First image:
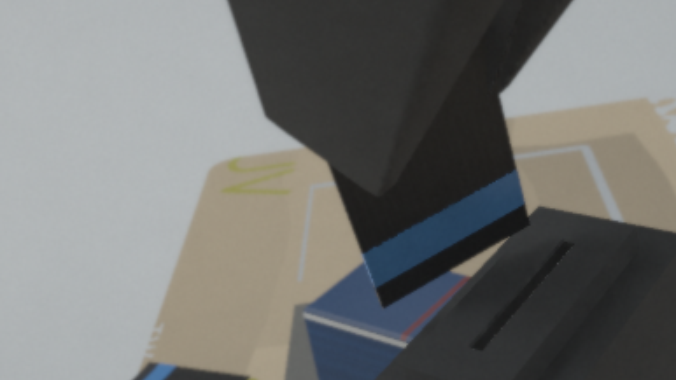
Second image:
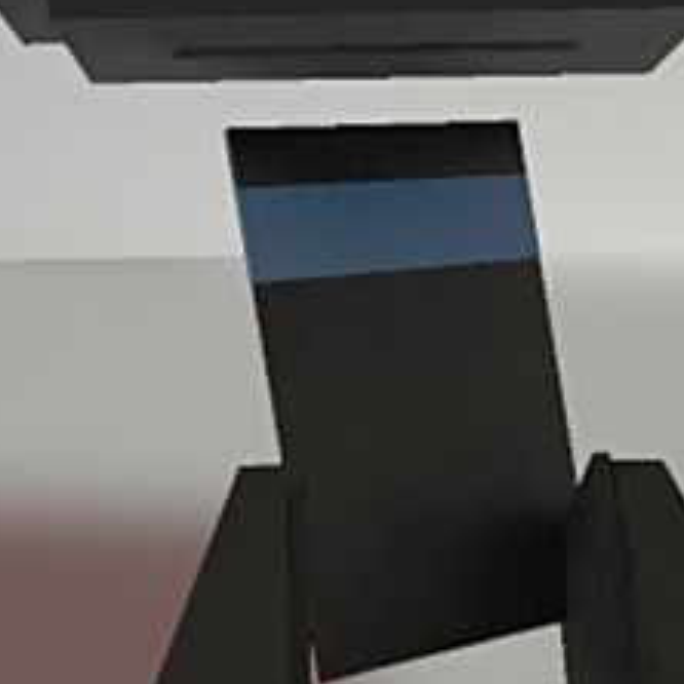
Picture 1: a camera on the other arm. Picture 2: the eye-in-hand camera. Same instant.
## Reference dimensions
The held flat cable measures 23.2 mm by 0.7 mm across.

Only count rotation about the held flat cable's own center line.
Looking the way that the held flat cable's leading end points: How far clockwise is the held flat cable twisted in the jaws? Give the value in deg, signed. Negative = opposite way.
27
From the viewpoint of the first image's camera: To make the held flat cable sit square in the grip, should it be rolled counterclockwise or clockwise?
Counterclockwise
